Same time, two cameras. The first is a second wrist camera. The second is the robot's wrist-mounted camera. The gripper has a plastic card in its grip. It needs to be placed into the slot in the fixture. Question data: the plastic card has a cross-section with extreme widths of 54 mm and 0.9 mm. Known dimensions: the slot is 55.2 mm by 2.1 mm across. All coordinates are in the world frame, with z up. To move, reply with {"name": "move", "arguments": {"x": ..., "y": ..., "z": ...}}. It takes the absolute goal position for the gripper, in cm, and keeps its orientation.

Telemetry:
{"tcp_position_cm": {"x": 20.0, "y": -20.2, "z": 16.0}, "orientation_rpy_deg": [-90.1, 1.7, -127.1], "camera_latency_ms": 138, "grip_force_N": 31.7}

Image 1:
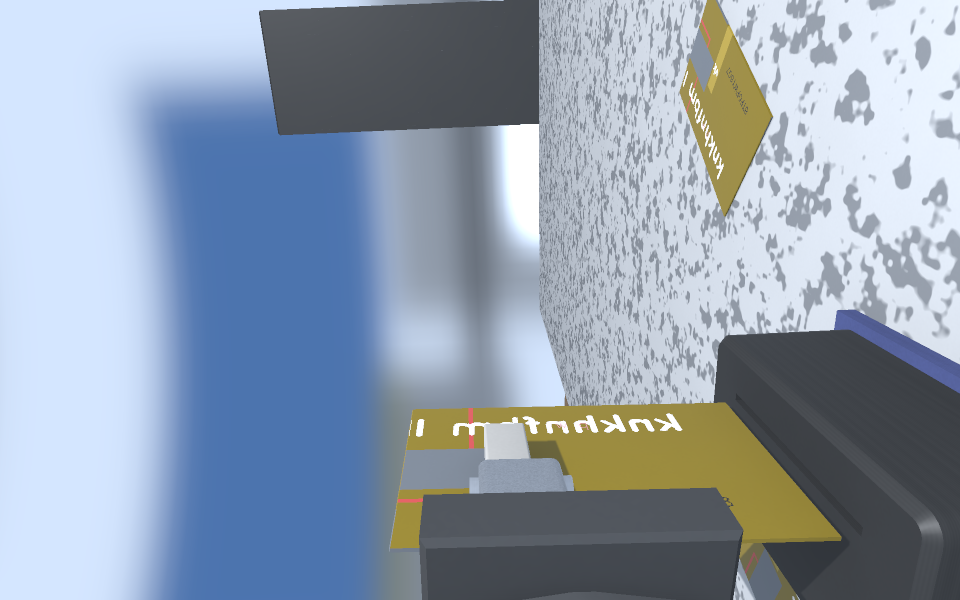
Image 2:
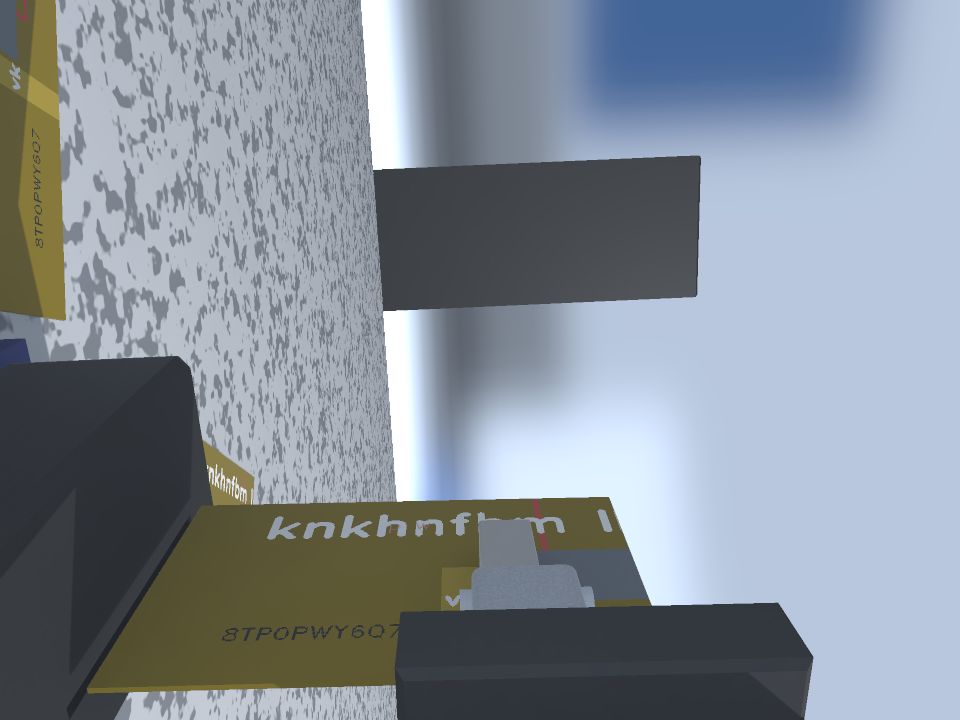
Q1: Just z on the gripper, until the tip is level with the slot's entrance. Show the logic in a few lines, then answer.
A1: Now at {"x": 20.0, "y": -20.2, "z": 16.0}
Move by {"x": 0.0, "y": 0.0, "z": -0.2}
x: 20.0 + 0.0 = 20.0
y: -20.2 + 0.0 = -20.2
z: 16.0 - 0.2 = 15.8
Answer: {"name": "move", "arguments": {"x": 20.0, "y": -20.2, "z": 15.8}}

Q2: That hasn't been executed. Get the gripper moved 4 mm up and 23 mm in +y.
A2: {"name": "move", "arguments": {"x": 20.0, "y": -17.9, "z": 16.4}}
